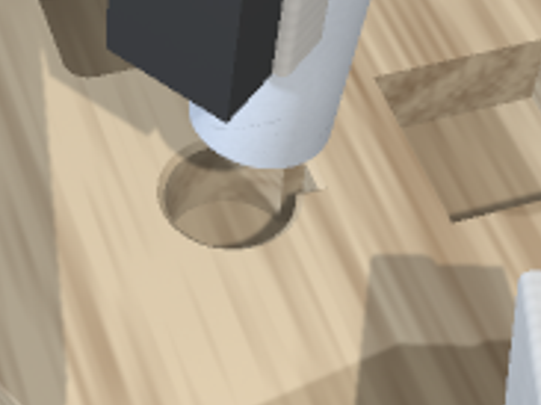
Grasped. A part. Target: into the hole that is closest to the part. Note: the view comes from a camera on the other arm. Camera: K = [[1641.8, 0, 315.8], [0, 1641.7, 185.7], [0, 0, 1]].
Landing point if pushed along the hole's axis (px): (250, 228)

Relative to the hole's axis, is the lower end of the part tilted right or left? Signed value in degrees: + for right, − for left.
-7

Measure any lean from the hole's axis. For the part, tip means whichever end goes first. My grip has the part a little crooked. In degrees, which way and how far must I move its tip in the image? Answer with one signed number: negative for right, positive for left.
-7°

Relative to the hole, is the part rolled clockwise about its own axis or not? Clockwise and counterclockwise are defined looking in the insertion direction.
No

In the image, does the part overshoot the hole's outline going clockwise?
No.
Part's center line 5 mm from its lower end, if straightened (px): (261, 93)
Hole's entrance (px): (230, 191)
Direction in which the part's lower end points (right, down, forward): [-0.20, 0.66, 0.72]
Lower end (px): (258, 122)
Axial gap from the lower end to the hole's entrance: 20.3 mm

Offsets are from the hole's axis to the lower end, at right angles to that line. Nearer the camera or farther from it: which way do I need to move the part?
Farther from it.

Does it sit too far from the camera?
No.
